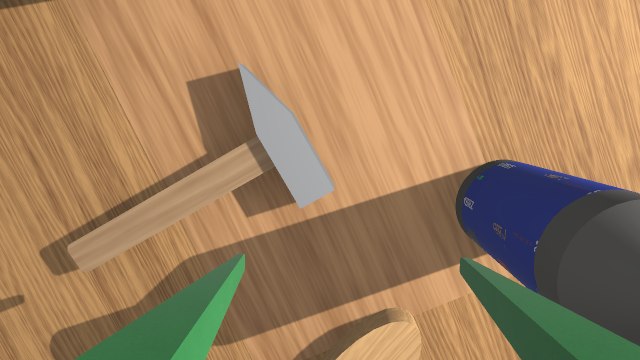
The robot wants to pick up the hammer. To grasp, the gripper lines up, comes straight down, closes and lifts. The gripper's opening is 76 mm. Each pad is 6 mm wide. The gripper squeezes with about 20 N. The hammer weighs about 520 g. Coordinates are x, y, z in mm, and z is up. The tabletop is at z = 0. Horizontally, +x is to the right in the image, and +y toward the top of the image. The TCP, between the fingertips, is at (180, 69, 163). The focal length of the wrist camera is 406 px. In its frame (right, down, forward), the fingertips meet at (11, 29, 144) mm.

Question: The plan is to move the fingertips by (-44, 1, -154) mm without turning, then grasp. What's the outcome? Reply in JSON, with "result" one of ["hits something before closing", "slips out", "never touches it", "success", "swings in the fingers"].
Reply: {"result": "hits something before closing"}

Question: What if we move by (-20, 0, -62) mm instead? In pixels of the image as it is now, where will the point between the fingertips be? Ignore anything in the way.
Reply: (305, 217)

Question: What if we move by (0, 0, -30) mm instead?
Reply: (347, 236)

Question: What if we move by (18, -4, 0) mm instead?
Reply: (403, 273)

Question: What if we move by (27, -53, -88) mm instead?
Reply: (386, 293)

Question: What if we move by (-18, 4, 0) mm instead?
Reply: (301, 251)

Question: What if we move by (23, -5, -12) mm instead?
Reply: (409, 262)

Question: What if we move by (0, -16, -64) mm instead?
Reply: (343, 246)
